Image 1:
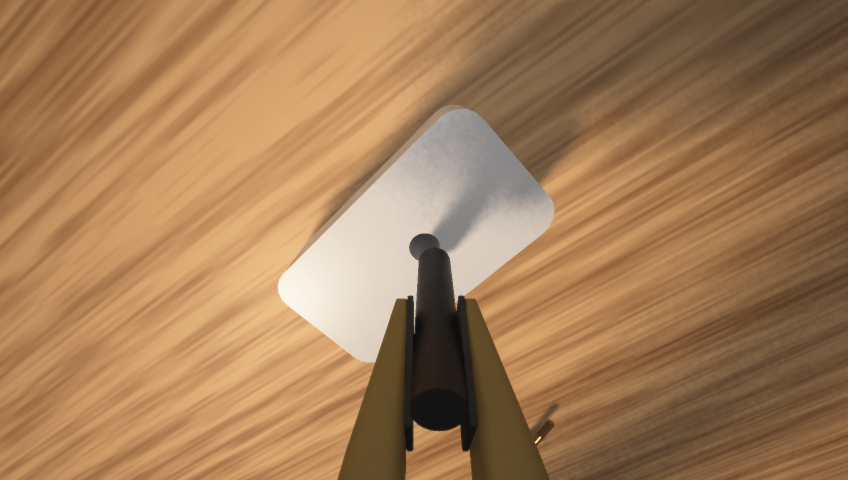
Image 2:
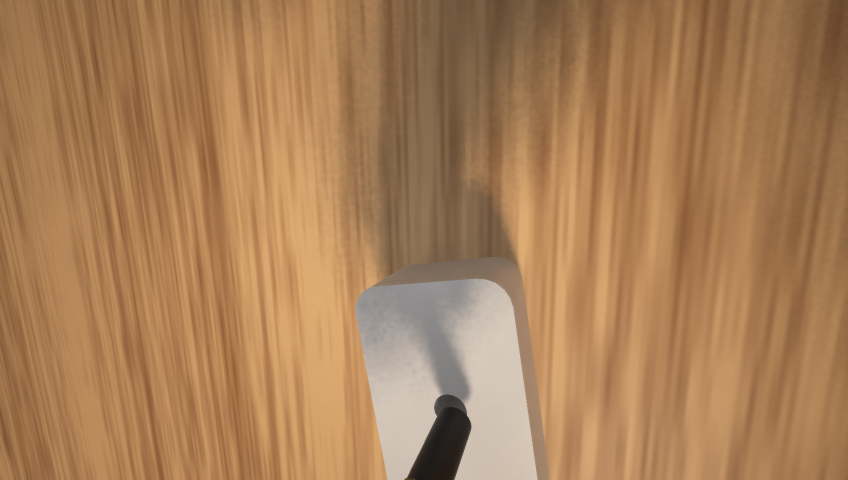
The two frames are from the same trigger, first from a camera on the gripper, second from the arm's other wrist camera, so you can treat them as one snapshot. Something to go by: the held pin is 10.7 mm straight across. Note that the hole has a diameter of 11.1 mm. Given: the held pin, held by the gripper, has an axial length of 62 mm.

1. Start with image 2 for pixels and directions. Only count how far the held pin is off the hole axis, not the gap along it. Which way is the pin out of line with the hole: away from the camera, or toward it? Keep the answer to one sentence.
It is out of line toward the camera.

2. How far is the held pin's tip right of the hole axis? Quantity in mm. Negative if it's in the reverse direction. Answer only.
+2.5
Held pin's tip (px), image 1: (434, 262)
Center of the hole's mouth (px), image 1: (424, 247)
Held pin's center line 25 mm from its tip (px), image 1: (435, 302)
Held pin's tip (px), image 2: (453, 423)
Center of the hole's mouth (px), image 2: (450, 410)
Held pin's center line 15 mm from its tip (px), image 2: (439, 459)
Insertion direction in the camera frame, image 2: [0.35, -0.17, 0.92]
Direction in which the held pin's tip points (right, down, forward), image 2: [0.35, -0.18, 0.92]
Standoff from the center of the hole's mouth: 7.9 mm
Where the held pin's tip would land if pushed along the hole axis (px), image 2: (460, 407)
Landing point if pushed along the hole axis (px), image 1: (433, 252)

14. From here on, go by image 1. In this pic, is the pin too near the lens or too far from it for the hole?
Too far

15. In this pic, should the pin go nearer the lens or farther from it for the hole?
Nearer
